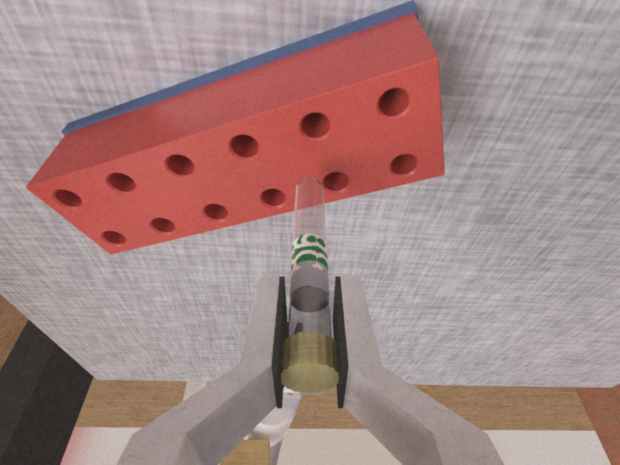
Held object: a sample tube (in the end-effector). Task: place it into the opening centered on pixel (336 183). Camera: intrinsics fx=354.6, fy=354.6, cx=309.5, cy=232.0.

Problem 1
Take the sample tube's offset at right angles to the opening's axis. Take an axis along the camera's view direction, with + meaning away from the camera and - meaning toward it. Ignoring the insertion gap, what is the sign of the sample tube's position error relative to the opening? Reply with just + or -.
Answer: -
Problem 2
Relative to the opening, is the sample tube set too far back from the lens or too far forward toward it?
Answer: Too far forward toward the lens, 14 mm.
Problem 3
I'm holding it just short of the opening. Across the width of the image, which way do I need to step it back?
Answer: To the right.
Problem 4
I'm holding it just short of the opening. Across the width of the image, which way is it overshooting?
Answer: To the left.
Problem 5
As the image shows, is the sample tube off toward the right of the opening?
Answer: No
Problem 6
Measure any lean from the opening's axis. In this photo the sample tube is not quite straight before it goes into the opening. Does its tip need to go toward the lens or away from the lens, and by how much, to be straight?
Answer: Toward the lens, 10.1°
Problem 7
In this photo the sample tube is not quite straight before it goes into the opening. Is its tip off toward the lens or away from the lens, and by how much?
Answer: Away from the lens, 10.1°
